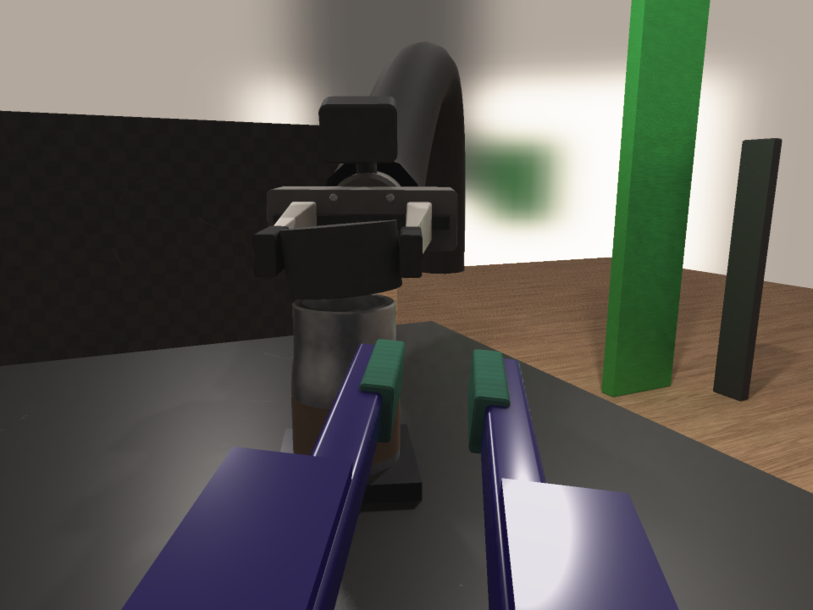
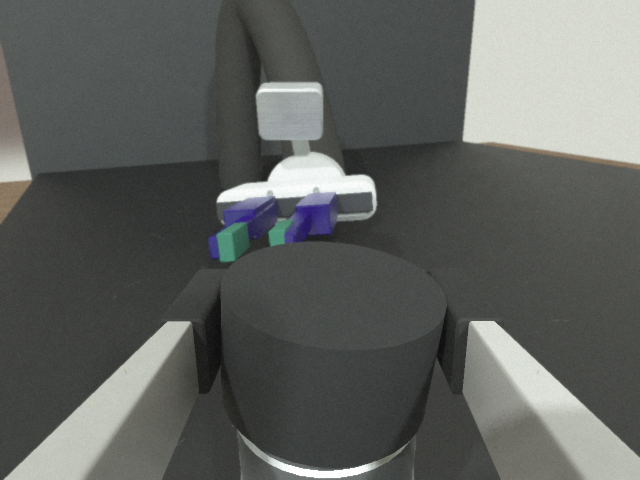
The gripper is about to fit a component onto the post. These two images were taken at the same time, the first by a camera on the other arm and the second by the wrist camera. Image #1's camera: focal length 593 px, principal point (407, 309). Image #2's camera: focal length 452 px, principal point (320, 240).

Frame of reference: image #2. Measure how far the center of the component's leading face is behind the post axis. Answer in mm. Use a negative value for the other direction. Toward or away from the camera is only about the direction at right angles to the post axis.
0.0
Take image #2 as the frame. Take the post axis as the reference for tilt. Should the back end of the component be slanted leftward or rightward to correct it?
It should be slanted leftward.
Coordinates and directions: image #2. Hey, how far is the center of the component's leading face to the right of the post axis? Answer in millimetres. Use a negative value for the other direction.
-0.6
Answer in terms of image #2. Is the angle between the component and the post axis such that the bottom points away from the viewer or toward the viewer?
Away
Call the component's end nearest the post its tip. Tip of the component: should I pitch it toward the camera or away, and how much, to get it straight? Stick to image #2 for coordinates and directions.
Toward, 2°
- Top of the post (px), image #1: (344, 301)
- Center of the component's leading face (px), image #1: (345, 289)
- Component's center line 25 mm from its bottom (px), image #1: (339, 230)
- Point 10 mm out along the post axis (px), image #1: (344, 278)
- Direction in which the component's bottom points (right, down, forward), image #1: [0.08, 0.98, 0.17]
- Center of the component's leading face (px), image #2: (323, 384)
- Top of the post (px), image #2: (326, 401)
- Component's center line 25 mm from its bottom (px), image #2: (332, 293)
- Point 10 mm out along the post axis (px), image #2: (326, 366)
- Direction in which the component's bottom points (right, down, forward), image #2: [-0.08, 0.93, 0.37]
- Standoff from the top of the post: 5.0 mm
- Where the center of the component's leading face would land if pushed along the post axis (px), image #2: (324, 401)
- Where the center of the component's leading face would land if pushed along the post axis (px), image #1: (345, 301)
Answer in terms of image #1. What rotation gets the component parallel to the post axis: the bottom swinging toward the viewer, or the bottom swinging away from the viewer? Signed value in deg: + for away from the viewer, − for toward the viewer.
3
